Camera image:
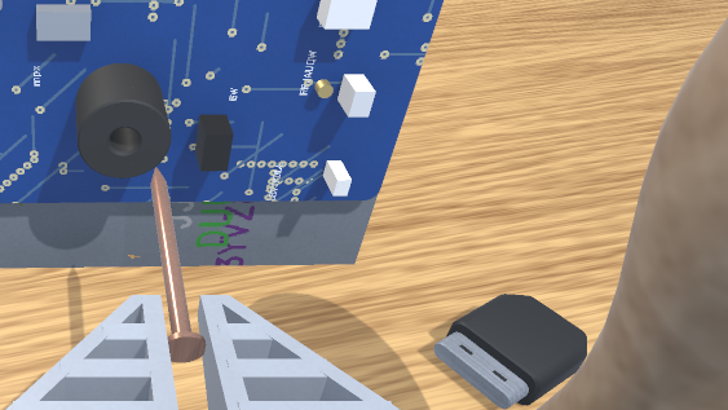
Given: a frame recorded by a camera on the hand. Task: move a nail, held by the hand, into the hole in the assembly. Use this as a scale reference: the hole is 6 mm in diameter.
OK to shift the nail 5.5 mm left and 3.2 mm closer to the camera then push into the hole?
No. Tilt the nail's tail end 6 degrees closer to the camera, pivoting on its tip. Then make that move, and push it straight in.
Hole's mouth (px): [124, 141]
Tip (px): [156, 168]
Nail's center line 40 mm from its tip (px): [181, 333]
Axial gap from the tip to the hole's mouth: 6.5 mm
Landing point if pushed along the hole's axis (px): [152, 149]
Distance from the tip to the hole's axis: 6.3 mm
